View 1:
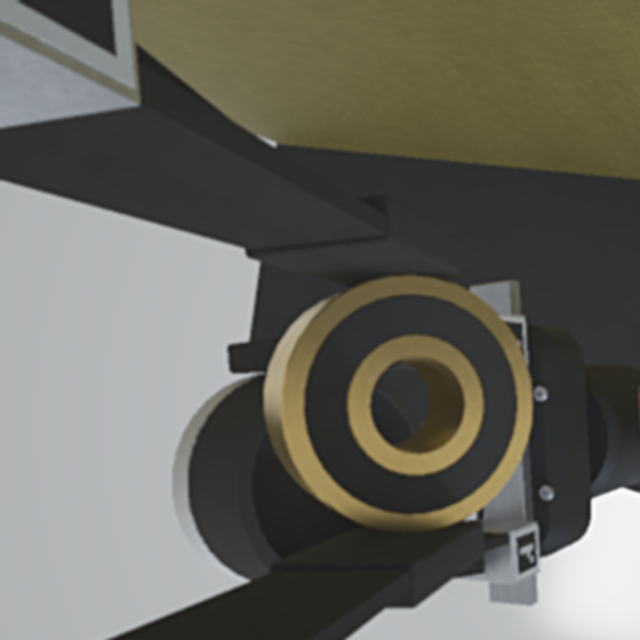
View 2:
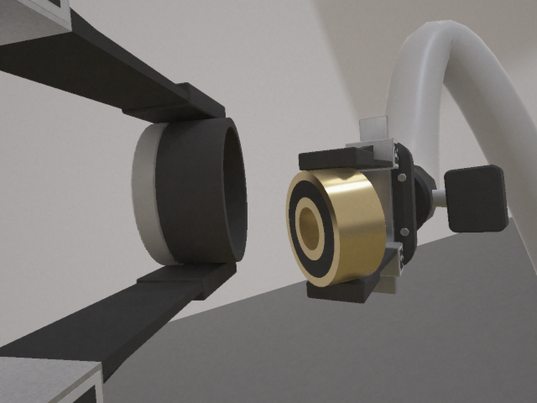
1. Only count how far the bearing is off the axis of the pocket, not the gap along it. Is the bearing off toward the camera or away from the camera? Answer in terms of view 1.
toward the camera

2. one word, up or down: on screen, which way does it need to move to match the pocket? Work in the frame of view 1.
down

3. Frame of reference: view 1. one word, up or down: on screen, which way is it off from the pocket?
up

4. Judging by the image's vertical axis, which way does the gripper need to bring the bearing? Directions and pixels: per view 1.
Down

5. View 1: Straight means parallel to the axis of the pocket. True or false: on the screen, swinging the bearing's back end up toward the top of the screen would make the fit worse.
False

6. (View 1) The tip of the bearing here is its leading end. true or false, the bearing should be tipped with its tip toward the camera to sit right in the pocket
true

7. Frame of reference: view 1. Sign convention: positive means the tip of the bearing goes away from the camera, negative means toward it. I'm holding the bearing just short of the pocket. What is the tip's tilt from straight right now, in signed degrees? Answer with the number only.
23
